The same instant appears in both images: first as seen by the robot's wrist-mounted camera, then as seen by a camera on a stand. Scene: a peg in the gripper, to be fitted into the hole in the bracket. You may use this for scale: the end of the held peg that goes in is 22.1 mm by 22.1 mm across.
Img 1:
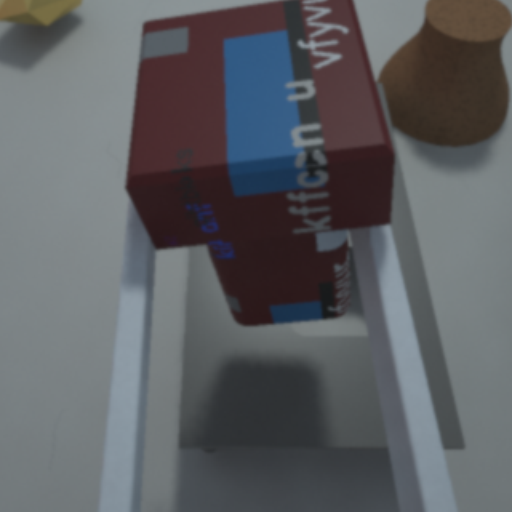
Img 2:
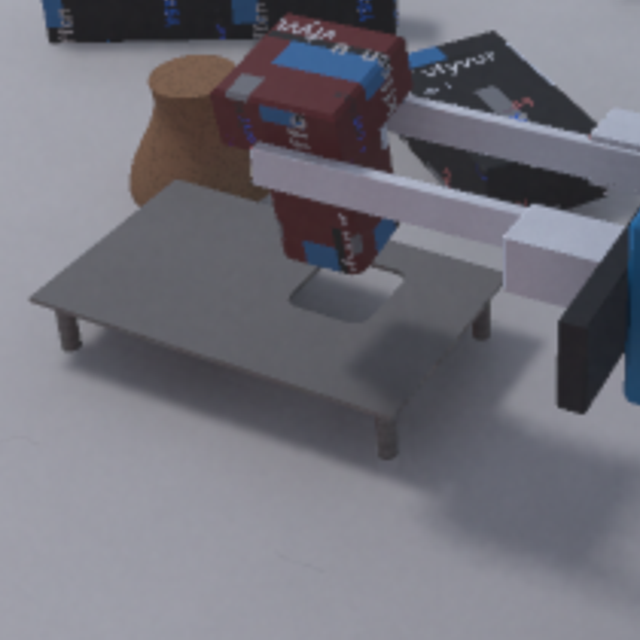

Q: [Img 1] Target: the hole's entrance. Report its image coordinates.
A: [335, 289]

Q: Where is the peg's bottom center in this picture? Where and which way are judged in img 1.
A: [286, 268]

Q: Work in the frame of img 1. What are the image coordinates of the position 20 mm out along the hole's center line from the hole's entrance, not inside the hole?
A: [346, 245]

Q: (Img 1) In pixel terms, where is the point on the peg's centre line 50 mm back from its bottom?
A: [250, 81]

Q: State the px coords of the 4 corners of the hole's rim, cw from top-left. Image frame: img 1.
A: [284, 247], [377, 246], [393, 336], [290, 336]

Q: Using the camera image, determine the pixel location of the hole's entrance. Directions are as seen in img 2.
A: [347, 287]

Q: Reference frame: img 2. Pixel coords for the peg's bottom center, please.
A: [343, 235]

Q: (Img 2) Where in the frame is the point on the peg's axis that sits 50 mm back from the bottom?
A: [309, 67]

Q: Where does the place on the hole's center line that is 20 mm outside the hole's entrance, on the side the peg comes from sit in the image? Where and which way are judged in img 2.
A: [341, 223]

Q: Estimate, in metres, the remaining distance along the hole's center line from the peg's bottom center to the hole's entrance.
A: 0.0285 m

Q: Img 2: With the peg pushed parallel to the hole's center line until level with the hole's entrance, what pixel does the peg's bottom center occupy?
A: [351, 330]

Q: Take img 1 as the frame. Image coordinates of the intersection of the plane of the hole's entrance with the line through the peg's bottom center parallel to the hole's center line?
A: [280, 329]

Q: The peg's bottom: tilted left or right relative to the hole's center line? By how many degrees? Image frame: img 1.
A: right, 8 deg

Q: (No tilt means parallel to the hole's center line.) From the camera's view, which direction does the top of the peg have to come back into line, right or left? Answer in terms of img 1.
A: Right

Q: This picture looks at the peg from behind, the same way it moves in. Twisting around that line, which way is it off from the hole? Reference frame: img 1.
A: Counterclockwise.

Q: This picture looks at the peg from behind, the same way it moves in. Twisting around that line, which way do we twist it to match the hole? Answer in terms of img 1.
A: Clockwise.

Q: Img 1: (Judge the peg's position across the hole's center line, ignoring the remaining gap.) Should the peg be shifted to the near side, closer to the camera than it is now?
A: No

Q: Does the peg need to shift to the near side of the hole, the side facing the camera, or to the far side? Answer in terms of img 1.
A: far

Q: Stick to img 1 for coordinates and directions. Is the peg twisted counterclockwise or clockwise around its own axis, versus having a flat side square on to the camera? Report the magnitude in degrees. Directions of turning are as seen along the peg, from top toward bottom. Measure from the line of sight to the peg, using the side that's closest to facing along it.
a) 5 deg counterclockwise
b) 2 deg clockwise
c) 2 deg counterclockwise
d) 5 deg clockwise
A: d

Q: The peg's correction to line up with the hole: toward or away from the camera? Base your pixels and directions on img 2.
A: Away

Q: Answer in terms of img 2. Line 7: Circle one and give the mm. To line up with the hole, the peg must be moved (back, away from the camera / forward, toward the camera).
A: Back, away from the camera, 17.1 mm
